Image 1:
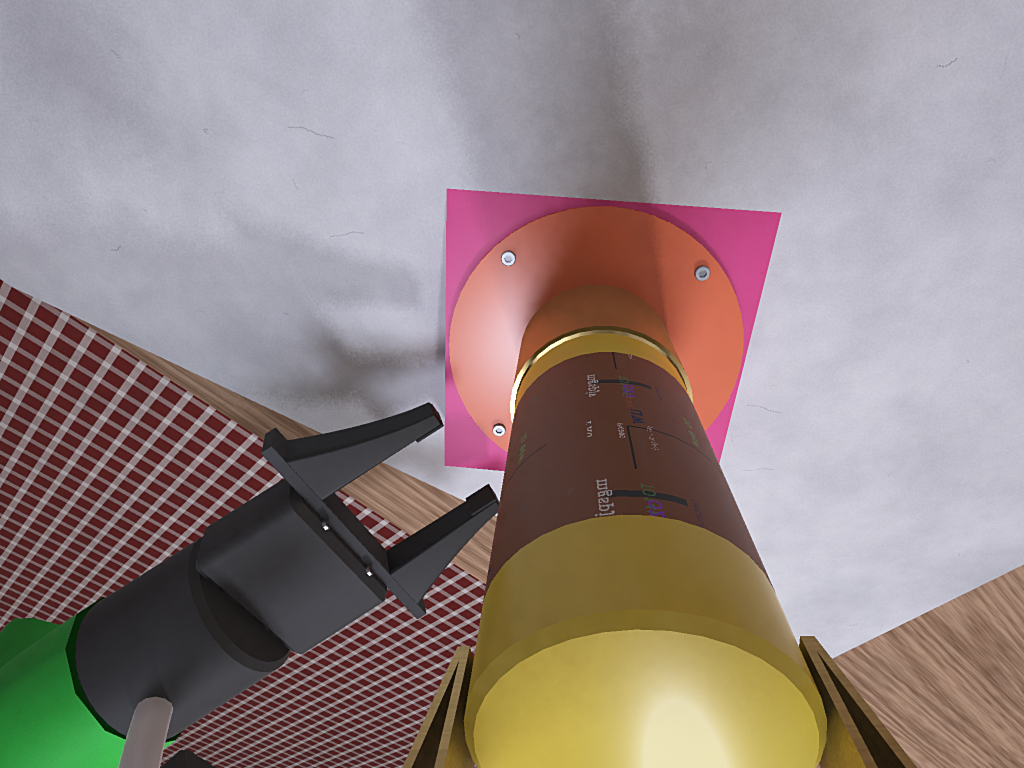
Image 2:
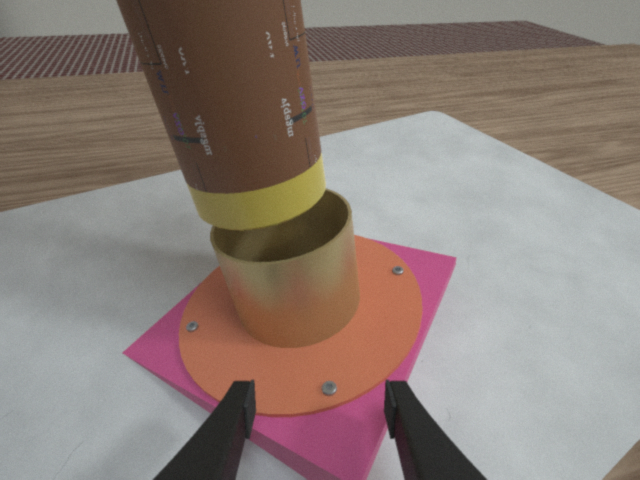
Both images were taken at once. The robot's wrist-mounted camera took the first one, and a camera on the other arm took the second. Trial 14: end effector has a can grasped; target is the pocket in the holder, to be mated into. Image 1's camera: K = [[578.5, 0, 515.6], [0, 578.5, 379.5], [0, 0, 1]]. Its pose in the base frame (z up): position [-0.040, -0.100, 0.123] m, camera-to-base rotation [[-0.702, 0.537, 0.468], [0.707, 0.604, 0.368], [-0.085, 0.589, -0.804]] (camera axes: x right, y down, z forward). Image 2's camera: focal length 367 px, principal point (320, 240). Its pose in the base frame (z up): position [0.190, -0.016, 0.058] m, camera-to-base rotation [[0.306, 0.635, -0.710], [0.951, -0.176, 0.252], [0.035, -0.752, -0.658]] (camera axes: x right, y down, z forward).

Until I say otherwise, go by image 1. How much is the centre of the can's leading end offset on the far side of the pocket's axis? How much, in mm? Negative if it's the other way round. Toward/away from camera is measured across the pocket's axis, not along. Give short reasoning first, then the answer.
Image 1: leading end at (600, 411), pocket at (600, 411)
Image 2: leading end at (262, 195), pocket at (280, 218)
Let g be the gap along the axis, d the offset away from image 1's camera, and s the offset to the right in image 1
s ≈ -0.1 mm
In image 1 it looks 0.1 mm out along the axis: 0.47 g + 0.88 d = 0.1
In image 2 it looks 12.6 mm out along the axis: 0.86 g - 0.25 d + 0.45 s = 12.6
Solving: g = 12.8 mm, d = -6.7 mm
So: -6.7

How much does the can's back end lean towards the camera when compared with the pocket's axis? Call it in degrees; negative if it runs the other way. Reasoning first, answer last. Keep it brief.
If it were straight, the can would be seen about 28° from end-on
It's seen about 28° from end-on
Its back end leans 28 - 28 = 0°
So: 0
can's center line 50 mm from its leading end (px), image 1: (610, 493)
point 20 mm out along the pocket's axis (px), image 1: (603, 437)
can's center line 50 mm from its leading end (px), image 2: (234, 86)
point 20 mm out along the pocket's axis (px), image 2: (272, 182)
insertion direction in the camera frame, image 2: [0.13, 0.81, 0.58]
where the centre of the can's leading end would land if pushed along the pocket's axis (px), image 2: (268, 218)
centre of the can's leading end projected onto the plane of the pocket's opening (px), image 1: (598, 395)

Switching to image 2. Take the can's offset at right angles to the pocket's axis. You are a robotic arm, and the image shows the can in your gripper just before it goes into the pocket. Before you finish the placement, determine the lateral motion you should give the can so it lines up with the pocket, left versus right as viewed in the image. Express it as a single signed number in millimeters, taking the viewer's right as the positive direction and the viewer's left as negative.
+5.9 mm

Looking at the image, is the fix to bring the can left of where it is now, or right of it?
The fix is to bring it right.
